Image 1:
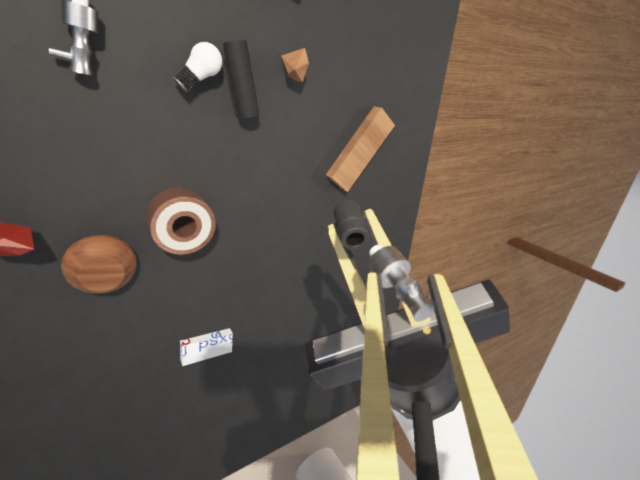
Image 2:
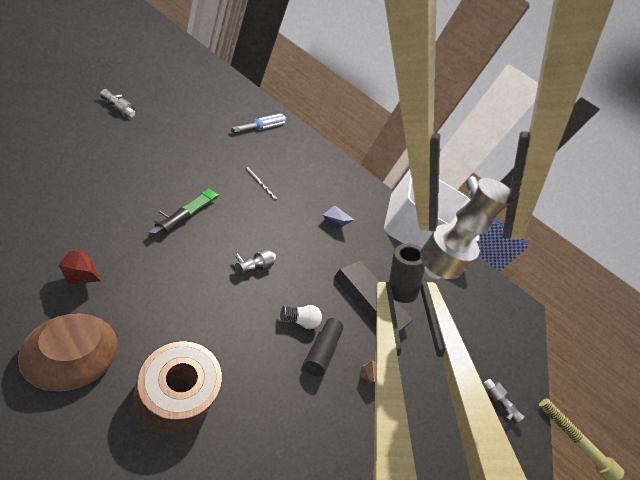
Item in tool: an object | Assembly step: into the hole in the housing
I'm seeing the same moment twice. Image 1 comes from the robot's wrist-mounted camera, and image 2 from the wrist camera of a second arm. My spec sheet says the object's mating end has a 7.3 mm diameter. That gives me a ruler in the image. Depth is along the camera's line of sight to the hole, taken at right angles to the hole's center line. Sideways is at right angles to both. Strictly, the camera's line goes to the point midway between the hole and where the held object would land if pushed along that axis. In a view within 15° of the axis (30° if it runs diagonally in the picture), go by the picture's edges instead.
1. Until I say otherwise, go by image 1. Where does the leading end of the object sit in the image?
(375, 250)

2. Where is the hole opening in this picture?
(355, 239)

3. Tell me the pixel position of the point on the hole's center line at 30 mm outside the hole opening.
(370, 288)

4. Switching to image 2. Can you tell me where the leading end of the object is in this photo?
(433, 271)

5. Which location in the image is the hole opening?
(410, 253)

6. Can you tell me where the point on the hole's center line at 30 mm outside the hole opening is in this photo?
(423, 190)

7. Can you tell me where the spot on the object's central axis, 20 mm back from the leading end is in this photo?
(461, 235)

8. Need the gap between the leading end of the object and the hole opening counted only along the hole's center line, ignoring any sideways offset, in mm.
1.1 mm

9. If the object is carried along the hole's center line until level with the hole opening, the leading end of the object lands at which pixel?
(432, 273)

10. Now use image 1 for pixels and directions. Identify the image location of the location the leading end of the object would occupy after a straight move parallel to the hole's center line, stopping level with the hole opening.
(375, 249)

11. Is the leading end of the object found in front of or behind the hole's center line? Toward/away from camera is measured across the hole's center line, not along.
Behind

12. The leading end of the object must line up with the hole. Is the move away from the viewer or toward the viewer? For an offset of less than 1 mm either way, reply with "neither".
Toward

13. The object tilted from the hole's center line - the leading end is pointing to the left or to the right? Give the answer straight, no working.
Left

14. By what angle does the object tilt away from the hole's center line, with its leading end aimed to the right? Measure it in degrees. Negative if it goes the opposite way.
-15

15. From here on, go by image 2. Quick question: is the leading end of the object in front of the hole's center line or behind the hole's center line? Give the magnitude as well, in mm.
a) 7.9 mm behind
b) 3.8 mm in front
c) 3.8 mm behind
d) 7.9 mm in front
d
